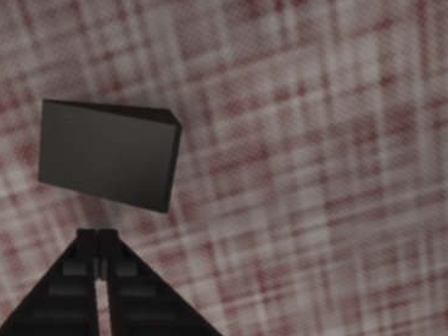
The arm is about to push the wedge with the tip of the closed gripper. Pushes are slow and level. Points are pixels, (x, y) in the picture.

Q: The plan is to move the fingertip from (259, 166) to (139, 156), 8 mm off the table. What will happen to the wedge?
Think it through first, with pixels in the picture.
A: In the picture, it goes mostly left.
The center of mass is at (119, 153).
The push's line passes through the center of mass.
Pushing left, through the center of mass, slides it with almost no turn.
Answer: It slides along with almost no turn.
